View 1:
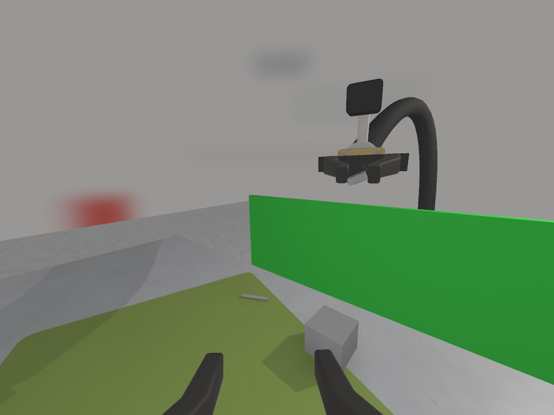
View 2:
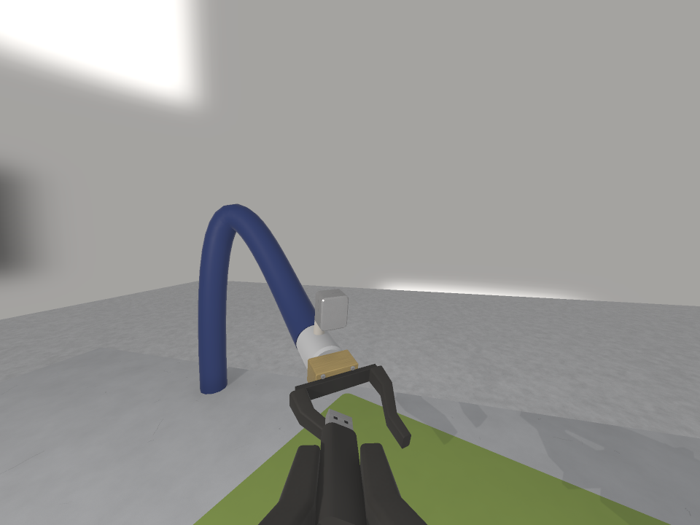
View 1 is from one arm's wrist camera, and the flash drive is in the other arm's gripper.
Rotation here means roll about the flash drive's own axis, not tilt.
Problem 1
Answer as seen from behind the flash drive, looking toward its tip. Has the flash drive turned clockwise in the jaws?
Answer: Yes
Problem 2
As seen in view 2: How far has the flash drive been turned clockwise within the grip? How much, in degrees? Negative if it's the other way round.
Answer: 24
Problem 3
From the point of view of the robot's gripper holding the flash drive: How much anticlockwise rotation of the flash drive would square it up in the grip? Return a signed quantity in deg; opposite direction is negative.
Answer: 24
